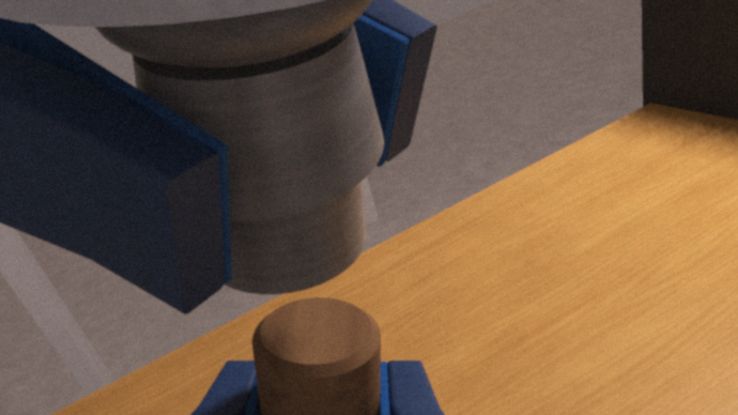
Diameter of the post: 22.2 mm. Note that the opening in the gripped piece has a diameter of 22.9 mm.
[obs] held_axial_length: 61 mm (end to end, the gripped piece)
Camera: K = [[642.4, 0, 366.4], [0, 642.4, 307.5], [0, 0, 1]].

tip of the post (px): (316, 328)
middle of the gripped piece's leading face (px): (285, 243)
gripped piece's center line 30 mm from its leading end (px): (248, 57)
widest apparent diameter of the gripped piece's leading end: 163 px
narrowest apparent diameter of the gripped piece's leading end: 93 px
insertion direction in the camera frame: [0.00, 0.82, 0.57]
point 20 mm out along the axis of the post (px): (310, 224)
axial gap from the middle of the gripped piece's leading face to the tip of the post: 15 mm
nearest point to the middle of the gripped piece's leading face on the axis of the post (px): (312, 252)
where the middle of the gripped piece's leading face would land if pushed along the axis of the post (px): (291, 317)
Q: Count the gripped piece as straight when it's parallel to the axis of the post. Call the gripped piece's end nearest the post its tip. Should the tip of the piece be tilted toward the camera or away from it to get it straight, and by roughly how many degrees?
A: Toward the camera, 6.0°
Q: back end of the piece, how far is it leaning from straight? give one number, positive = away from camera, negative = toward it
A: -6.0°
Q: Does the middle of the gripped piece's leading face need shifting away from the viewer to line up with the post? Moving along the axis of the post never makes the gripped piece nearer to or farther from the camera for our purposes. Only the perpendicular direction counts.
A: no
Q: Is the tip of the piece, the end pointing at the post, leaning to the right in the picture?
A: Yes
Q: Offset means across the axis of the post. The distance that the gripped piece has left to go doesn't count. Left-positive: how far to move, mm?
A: -4 mm
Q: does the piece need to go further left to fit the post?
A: no
